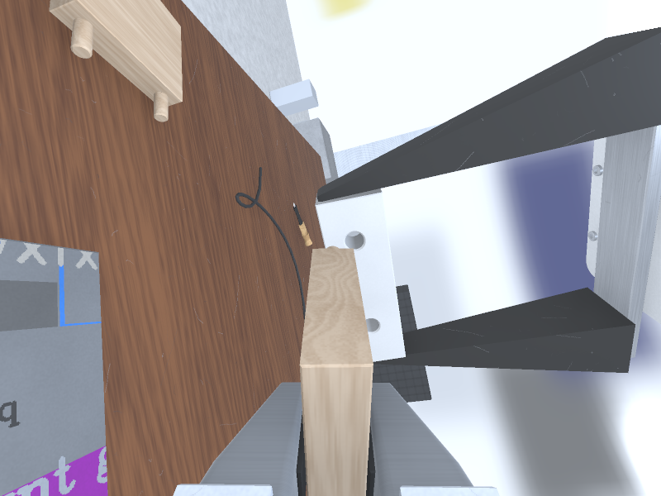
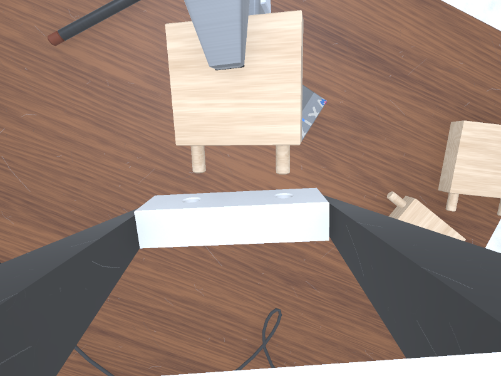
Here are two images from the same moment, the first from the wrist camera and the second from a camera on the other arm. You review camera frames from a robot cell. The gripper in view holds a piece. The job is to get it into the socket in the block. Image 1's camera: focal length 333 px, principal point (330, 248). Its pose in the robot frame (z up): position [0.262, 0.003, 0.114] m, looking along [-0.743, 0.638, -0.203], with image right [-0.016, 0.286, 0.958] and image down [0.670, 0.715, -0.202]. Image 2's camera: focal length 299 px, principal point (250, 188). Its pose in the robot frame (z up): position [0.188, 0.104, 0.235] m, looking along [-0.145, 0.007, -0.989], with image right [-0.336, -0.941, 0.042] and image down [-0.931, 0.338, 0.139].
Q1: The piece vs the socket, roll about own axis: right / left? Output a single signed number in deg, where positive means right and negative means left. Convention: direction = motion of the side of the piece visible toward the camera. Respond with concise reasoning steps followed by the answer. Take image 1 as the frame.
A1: Across its leading end, its midline runs from (324, 301) to (340, 301)
Matched to the socket, that would run from (325, 303) to (340, 300)
So it's rolled about 11° right
So: 11
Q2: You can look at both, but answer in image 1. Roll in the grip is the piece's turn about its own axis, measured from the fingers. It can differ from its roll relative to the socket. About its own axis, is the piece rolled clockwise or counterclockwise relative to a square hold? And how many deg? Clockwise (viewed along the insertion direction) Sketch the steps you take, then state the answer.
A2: Across its leading end, its midline runs from (324, 301) to (340, 301)
Square in the fingers, that would run from (324, 301) to (340, 301)
So it's rolled about 0°
So: 0 degrees
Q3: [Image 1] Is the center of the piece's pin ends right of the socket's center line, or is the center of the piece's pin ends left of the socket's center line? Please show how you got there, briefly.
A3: Leading end at (332, 301), socket at (363, 286)
Gap along the axis ≈ 9.5 mm
Pushed straight in, it lands at (332, 289)
Its miss has a component of 30.4 px left
Scale that way ≈ 2.28 px/mm
Offset = 30.4 / 2.28 = 13.3 mm
So: left
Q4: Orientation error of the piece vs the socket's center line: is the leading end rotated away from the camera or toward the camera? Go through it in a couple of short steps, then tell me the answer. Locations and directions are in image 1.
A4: Leading end at (332, 301)
50 mm back along its center line: (335, 400)
If it were straight, that would be at (333, 404)
The difference has a component of 3.6 px toward the camera
At about 2.58 px/mm, that's 3.6 / 2.58 = 1.4 mm
Its back end leans asin(1.4 / 50) = 2° that way, so its leading end points away from the camera
So: away
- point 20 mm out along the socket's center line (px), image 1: (367, 313)
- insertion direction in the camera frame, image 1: [0.01, -0.42, 0.91]
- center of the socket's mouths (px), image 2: (237, 197)
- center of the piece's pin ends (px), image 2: (239, 172)
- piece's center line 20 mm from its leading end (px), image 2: (238, 133)
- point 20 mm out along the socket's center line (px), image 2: (234, 155)
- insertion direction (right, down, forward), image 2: [0.05, 0.97, 0.23]
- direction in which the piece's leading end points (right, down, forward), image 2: [0.03, 0.97, 0.25]
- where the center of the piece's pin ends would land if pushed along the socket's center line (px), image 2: (241, 190)
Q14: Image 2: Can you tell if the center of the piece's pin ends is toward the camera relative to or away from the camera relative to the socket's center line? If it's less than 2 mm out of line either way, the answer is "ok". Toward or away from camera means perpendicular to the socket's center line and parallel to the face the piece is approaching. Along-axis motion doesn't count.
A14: away
